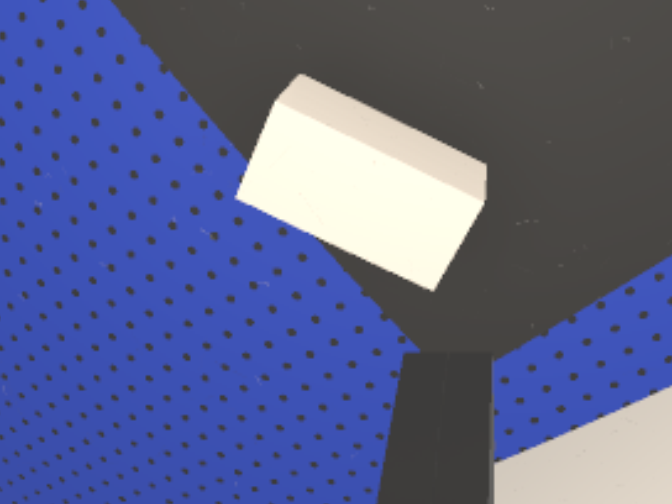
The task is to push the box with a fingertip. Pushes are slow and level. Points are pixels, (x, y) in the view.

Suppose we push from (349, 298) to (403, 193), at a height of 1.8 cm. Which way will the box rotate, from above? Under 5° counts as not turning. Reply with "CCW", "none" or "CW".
CCW
